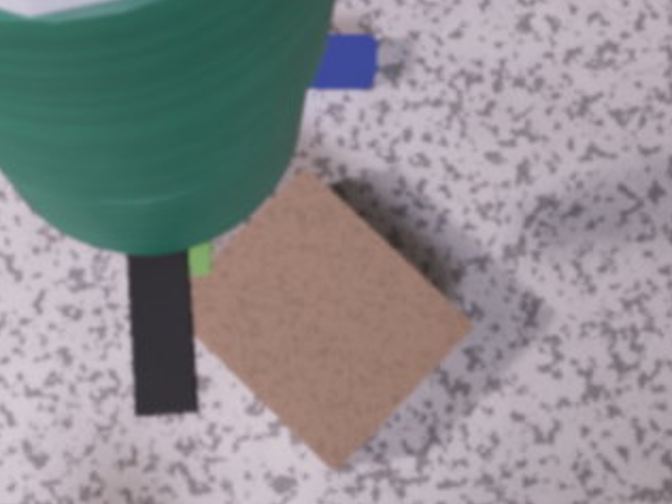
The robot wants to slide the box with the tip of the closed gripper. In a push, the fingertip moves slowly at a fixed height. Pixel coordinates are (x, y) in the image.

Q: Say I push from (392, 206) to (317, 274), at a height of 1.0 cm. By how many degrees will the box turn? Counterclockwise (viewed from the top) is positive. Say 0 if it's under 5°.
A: 14
